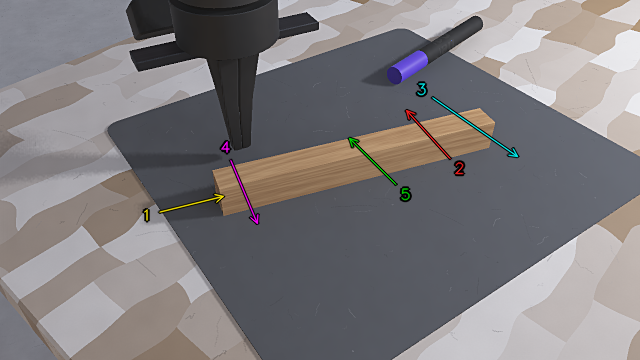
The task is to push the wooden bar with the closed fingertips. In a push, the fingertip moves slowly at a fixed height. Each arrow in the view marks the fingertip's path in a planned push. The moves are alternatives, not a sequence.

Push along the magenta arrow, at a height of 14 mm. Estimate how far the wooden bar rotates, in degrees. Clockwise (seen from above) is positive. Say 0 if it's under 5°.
-23

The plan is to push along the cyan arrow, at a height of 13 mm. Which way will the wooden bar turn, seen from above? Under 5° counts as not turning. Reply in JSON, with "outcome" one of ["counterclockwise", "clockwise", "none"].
{"outcome": "clockwise"}

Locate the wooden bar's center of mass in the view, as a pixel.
[360, 158]
